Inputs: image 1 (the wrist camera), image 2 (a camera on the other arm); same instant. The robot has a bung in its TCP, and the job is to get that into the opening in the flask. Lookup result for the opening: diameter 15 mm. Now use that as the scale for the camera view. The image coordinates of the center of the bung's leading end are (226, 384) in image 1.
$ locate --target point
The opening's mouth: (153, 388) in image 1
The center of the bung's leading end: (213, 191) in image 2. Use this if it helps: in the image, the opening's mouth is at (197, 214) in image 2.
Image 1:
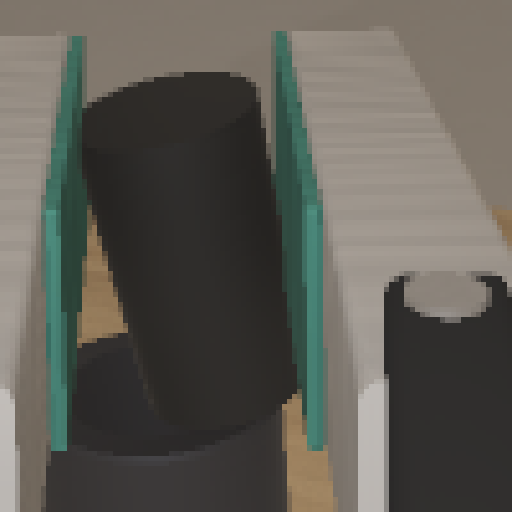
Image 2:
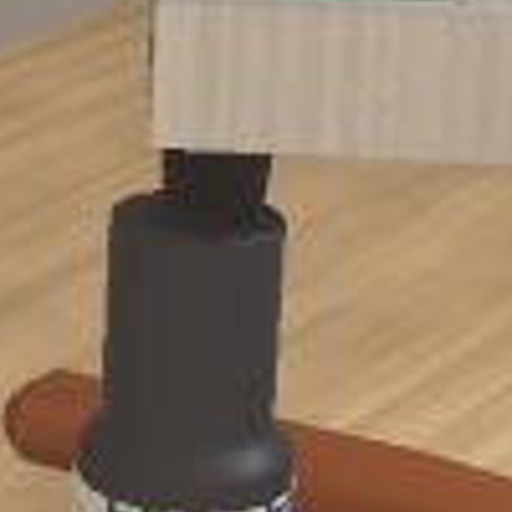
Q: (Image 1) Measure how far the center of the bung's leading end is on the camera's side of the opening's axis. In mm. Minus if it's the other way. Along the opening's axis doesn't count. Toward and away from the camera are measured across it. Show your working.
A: Image 1: tip at (226, 384), opening at (153, 388)
Image 2: tip at (213, 191), opening at (197, 214)
Let g be the gap along the axis, d the offset away from image 1's camera, and s the offset to the right in image 1
s ≈ 6.0 mm
In image 1 it looks -0.2 mm out along the axis: 0.88 g + 0.48 d - 0.01 s = -0.2
In image 2 it looks 1.8 mm across the axis (right is positive): -1.0 d - 0.07 s = 1.8
Solving: g = 1.1 mm, d = -2.2 mm
=> 2.2
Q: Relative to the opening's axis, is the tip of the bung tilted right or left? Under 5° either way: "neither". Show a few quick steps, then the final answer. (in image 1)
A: Tip at (226, 384)
20 mm back along its center line: (174, 156)
If it were straight, that would be at (210, 151)
The difference has a component of 36.6 px left
At about 12.59 px/mm, that's 36.6 / 12.59 = 2.9 mm
Its back end leans asin(2.9 / 20) = 8° that way, so its tip points right
=> Right
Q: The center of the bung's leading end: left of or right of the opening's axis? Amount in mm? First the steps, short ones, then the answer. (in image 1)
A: Tip at (226, 384), opening at (153, 388)
Gap along the axis ≈ 1.1 mm
Pushed straight in, it lands at (227, 397)
Its miss has a component of 73.3 px right
Scale that way ≈ 12.21 px/mm
Offset = 73.3 / 12.21 = 6.0 mm
=> 6.0 mm right
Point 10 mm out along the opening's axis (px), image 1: (144, 274)
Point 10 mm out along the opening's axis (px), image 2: (202, 134)
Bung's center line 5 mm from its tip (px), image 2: (216, 154)
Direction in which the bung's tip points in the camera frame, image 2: [-0.04, 0.93, 0.36]
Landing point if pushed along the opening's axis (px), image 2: (213, 200)
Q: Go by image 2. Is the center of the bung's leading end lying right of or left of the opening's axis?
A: Right
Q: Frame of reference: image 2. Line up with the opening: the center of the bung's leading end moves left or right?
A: Left
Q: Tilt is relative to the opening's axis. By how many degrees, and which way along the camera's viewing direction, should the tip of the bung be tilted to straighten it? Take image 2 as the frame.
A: 8° toward the camera
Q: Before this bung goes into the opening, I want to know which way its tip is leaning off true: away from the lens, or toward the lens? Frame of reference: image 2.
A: Away from the lens
